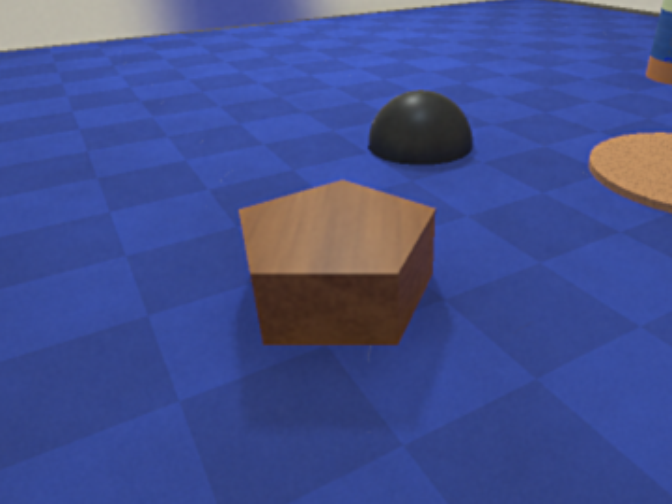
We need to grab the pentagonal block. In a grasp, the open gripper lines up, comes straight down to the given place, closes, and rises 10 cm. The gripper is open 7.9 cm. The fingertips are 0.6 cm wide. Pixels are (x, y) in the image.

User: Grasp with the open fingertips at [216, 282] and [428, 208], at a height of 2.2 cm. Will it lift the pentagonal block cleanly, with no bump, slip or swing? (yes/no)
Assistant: yes
